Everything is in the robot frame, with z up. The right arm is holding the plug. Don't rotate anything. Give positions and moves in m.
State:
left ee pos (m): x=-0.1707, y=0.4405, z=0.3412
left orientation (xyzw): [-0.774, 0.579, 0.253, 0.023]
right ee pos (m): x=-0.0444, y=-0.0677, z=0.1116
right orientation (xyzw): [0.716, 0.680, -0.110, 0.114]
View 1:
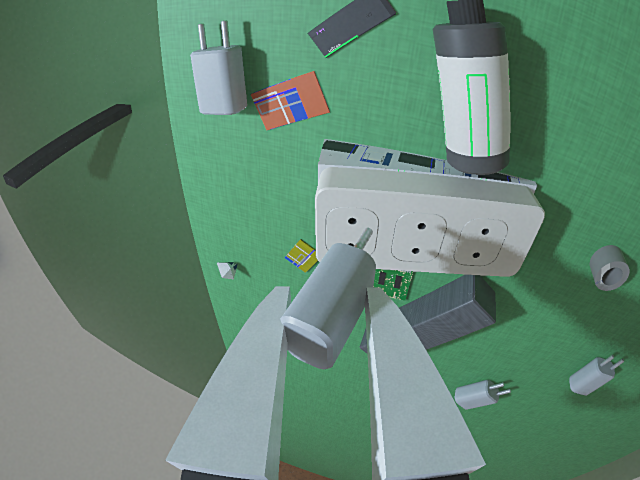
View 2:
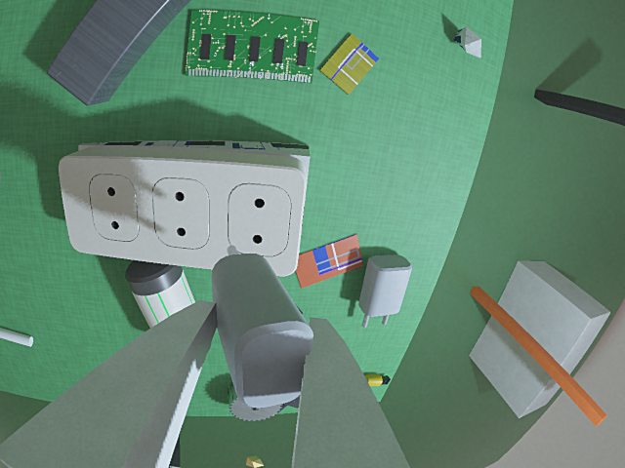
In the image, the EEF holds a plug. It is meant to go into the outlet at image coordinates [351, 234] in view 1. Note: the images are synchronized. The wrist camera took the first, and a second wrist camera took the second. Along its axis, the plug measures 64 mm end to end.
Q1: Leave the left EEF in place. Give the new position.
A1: x=-0.1707, y=0.4405, z=0.3412
